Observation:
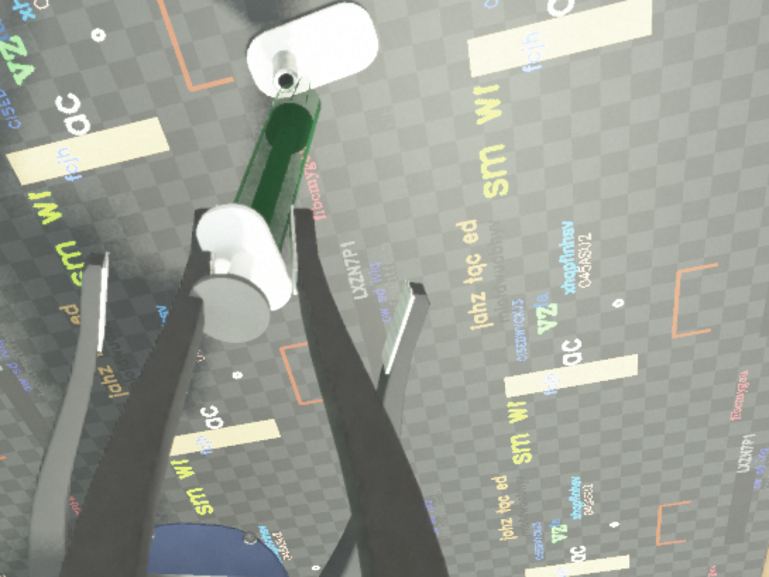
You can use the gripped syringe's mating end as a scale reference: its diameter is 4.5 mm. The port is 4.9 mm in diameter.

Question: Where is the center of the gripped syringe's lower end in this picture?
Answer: (305, 80)

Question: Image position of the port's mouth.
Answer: (285, 81)

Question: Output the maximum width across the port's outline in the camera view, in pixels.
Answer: 17 px

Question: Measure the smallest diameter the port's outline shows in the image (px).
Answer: 15 px

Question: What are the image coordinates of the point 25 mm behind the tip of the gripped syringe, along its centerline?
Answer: (292, 119)

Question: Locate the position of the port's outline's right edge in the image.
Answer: (294, 80)

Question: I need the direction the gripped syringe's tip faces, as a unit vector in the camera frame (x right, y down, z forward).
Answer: [0.19, -0.58, 0.79]

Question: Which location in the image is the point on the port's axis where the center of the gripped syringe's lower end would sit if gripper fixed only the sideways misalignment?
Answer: (286, 84)

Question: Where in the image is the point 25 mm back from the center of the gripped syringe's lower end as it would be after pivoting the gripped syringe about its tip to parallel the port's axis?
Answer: (310, 121)

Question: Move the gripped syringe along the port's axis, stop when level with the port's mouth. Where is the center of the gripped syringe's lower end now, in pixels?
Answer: (304, 77)

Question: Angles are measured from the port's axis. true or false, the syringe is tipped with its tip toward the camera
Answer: false

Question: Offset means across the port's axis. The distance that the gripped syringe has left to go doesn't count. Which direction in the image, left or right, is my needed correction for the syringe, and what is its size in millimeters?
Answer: Left, 5.7 mm

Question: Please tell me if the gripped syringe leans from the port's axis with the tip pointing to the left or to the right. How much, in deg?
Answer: right, 11°

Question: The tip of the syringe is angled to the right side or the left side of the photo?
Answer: It is angled to the right side.
